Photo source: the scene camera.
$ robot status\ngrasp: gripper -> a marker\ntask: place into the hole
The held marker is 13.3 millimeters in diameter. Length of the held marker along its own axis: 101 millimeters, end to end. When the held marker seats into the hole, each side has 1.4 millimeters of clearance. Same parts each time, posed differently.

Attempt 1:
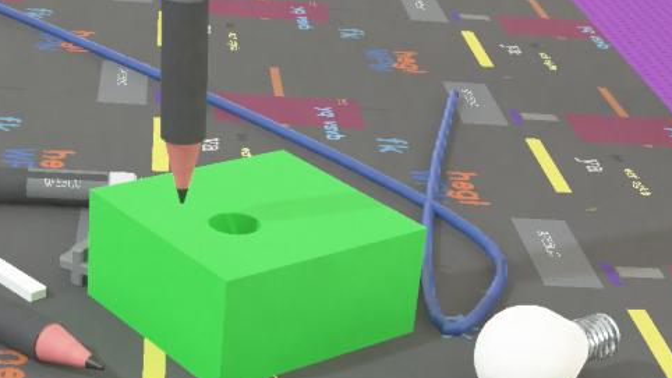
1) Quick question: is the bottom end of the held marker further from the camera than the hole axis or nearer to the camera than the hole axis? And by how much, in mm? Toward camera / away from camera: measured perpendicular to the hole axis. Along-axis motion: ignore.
Nearer, 3 mm
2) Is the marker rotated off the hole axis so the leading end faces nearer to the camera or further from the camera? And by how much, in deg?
Further, 2°

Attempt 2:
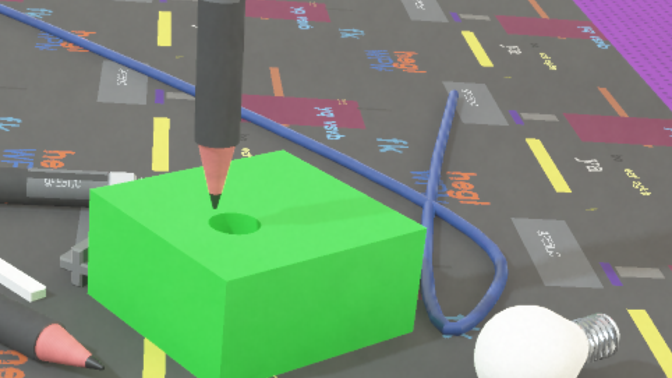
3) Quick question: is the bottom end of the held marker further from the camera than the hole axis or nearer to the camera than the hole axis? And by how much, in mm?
Nearer, 5 mm
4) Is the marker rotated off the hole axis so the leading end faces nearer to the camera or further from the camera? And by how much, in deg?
Nearer, 2°

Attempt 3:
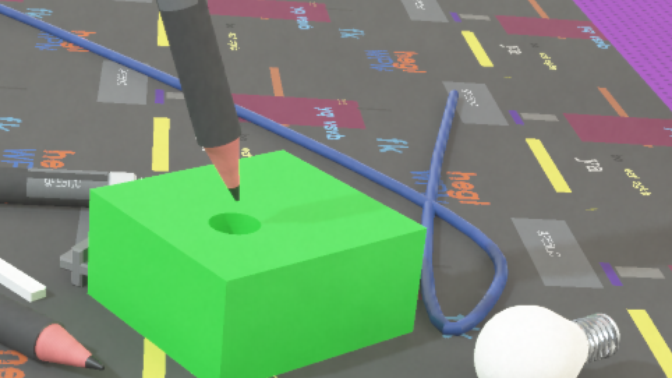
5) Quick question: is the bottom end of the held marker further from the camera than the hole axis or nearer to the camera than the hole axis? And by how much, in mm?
Nearer, 2 mm
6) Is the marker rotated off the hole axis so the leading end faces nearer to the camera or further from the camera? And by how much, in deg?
Further, 4°

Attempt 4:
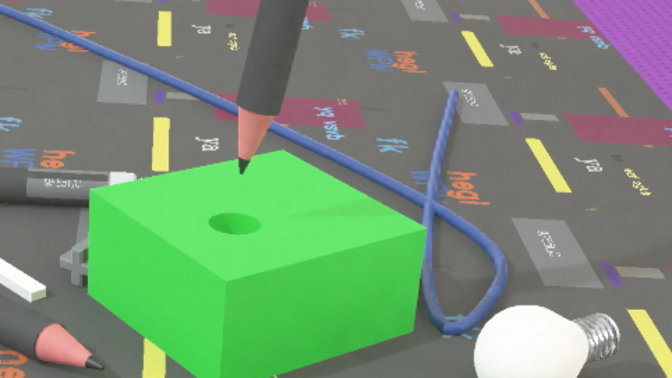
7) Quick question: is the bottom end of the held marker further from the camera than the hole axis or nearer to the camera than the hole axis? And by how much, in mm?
0 mm
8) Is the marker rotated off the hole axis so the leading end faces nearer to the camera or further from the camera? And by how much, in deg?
Nearer, 1°

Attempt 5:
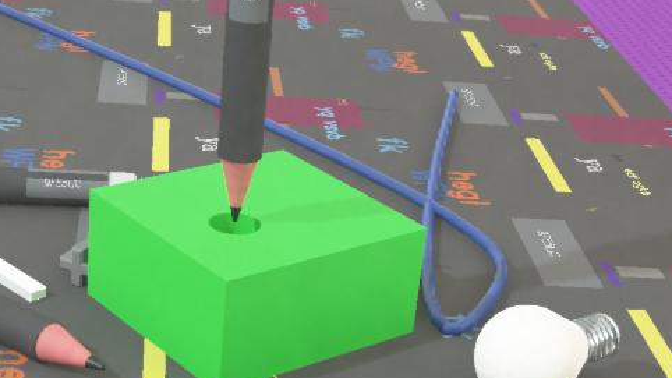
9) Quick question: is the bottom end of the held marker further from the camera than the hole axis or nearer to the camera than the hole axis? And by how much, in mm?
0 mm
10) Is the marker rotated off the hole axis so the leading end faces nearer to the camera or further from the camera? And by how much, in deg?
0°

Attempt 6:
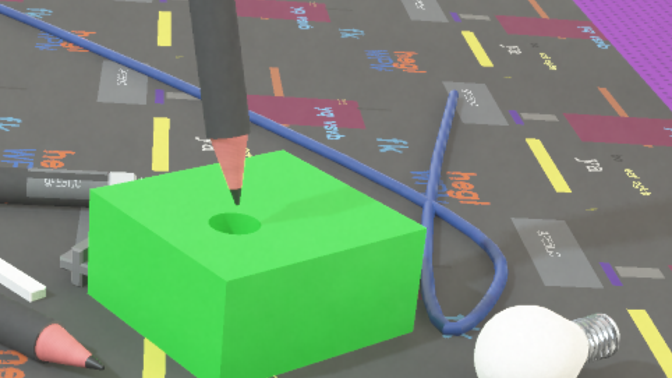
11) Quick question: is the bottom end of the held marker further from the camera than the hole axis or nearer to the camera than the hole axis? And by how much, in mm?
Nearer, 3 mm
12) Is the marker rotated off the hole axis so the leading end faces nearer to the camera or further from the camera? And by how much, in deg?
Nearer, 11°

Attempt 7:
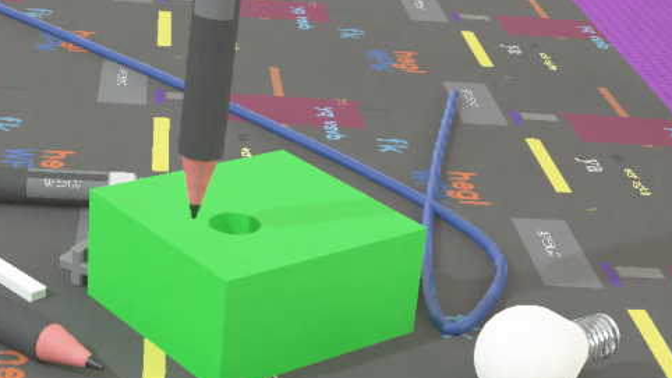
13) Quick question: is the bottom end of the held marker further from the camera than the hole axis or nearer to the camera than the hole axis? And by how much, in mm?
Nearer, 5 mm
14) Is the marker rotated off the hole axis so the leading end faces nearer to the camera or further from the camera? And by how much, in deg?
Further, 1°

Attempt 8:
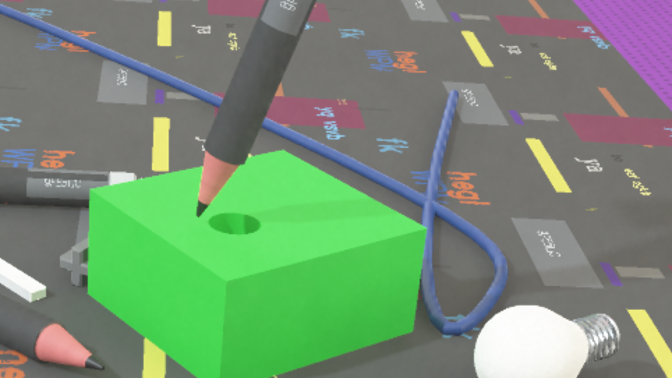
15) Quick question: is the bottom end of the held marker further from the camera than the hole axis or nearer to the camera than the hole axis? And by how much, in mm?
Nearer, 2 mm
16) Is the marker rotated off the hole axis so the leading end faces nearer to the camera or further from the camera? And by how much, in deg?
Nearer, 2°
